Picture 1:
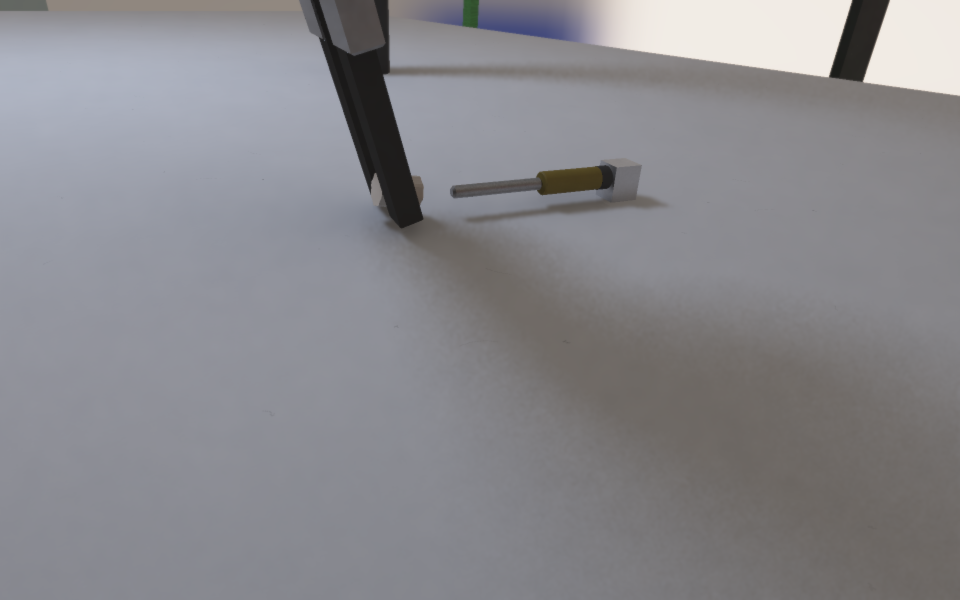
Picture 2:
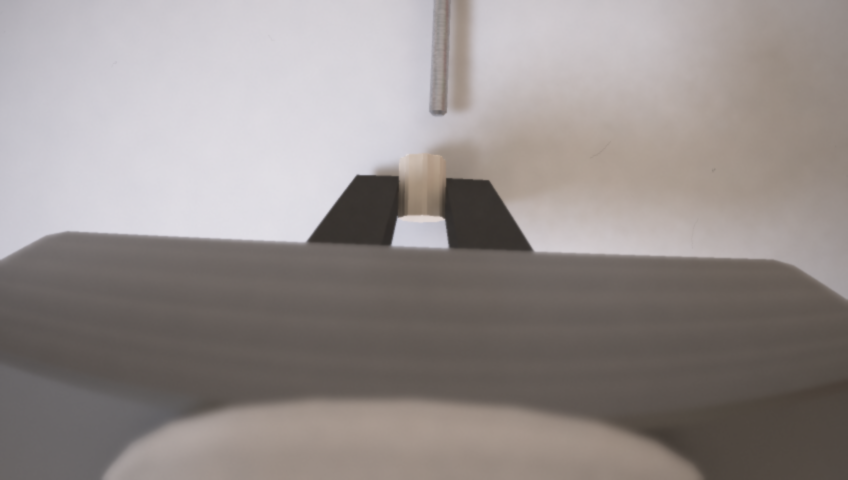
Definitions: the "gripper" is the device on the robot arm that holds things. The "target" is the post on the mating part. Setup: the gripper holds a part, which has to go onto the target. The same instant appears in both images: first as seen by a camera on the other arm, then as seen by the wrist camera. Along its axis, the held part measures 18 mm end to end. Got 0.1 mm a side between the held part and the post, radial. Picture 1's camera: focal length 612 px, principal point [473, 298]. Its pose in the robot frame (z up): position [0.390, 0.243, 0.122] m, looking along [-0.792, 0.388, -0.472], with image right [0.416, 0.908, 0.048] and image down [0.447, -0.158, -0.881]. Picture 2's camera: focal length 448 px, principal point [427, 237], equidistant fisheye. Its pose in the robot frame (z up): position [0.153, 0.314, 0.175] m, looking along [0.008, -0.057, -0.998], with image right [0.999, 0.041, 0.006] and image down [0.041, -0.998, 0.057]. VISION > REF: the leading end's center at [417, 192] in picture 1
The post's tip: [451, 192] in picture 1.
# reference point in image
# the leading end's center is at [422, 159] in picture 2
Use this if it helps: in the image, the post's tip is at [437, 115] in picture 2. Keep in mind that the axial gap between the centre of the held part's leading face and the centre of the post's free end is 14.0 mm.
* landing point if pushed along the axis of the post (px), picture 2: [424, 114]
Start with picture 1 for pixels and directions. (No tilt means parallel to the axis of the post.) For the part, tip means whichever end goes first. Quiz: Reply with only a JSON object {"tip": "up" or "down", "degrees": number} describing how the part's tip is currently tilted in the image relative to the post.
{"tip": "down", "degrees": 8}
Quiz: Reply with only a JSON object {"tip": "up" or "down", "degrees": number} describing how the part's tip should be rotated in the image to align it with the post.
{"tip": "up", "degrees": 8}
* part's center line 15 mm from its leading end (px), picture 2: [421, 207]
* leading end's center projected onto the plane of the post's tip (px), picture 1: [447, 189]
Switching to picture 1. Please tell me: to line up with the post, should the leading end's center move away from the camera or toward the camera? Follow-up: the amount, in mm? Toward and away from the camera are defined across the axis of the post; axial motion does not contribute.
toward, 4 mm
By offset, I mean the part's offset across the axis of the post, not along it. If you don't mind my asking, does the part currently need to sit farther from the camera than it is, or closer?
closer
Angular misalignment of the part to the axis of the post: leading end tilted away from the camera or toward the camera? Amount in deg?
away, 5 degrees
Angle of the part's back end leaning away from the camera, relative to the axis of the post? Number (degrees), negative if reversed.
-5
